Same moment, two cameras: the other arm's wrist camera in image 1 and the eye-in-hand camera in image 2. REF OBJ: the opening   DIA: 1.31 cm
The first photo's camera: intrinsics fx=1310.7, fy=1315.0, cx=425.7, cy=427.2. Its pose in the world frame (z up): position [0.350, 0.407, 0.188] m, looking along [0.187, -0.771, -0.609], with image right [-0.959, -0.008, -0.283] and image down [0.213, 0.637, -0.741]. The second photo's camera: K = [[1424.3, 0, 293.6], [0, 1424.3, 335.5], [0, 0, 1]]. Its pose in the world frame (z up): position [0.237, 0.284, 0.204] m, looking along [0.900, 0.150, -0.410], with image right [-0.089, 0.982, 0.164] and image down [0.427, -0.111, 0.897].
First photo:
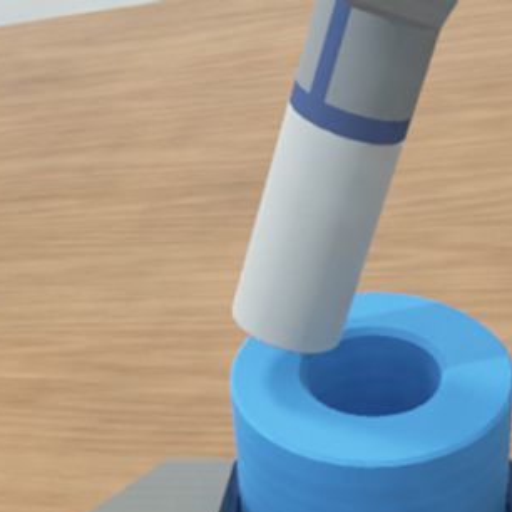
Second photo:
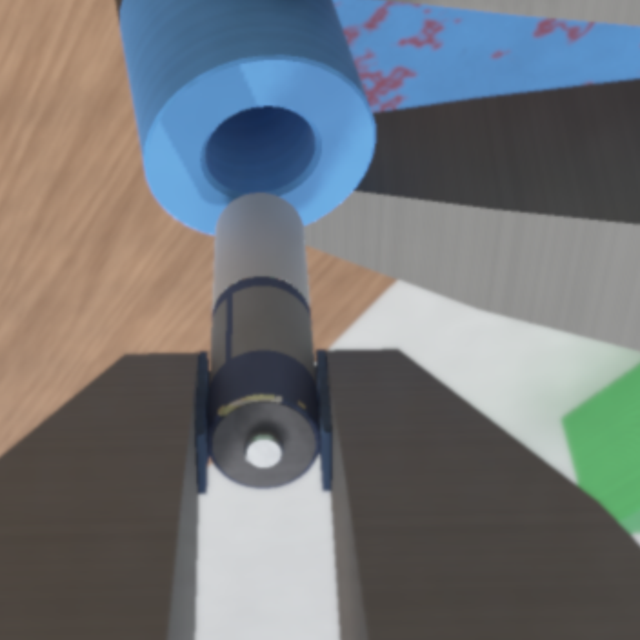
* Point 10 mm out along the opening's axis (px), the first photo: (373, 281)
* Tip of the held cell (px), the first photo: (285, 326)
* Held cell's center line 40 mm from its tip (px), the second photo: (263, 421)
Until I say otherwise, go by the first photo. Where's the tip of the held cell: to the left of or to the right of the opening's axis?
Left
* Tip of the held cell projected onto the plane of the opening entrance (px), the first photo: (287, 362)
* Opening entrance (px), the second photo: (261, 154)
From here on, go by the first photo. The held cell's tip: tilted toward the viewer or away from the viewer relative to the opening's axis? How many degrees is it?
Toward, 8 deg
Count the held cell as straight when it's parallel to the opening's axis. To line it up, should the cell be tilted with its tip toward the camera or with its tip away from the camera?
Tilt it 8° with its tip away from the camera.
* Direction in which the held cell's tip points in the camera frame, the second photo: [-0.03, -0.51, 0.86]
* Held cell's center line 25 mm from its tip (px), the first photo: (361, 73)
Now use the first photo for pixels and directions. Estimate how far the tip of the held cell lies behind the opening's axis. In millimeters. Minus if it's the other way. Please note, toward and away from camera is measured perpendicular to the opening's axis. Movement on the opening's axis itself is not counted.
+1.5
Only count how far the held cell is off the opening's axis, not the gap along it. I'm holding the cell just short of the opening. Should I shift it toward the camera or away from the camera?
I should shift it toward the camera.
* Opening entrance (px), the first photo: (373, 369)
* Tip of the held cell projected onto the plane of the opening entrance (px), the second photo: (253, 208)
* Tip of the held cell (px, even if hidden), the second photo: (259, 231)
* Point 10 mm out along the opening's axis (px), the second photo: (276, 211)
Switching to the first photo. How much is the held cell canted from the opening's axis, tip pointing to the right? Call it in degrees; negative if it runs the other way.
-17
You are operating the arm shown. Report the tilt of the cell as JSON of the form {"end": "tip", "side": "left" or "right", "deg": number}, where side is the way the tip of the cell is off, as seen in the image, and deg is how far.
{"end": "tip", "side": "left", "deg": 17}
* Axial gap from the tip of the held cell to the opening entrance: 4.2 mm
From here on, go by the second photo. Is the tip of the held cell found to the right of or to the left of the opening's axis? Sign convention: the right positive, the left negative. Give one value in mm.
-2.4
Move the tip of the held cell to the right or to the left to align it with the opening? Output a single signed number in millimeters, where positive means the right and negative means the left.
+2.4
